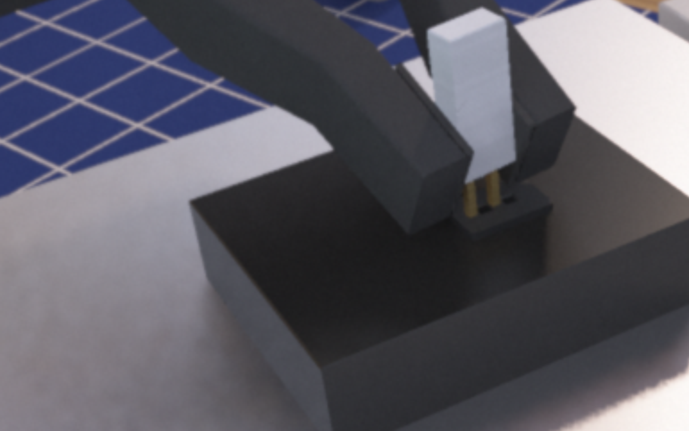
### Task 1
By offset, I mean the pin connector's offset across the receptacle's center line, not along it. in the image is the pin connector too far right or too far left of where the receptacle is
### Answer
too far left
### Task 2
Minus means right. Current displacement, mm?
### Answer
2.5 mm
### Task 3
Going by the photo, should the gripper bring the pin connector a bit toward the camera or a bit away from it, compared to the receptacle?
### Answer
A bit away from the camera, 1.6 mm.
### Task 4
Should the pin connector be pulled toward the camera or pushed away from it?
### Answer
pushed
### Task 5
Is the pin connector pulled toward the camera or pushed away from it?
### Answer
pulled
